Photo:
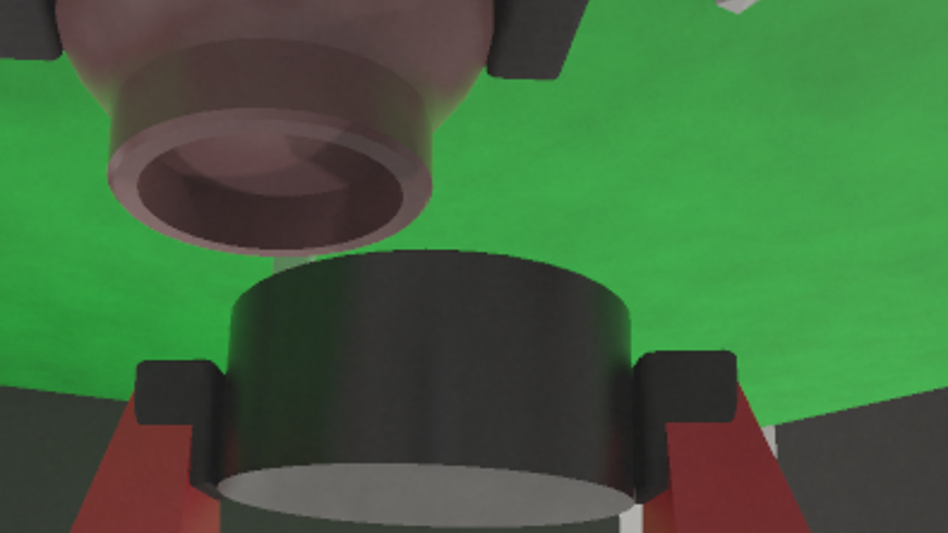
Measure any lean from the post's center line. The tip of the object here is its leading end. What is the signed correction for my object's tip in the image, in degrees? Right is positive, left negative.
-2°

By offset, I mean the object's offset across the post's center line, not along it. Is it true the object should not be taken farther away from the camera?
No

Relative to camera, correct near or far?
Far

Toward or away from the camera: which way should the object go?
Away from the camera

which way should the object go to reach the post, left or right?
left

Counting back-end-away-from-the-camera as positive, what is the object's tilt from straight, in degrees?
-3 degrees
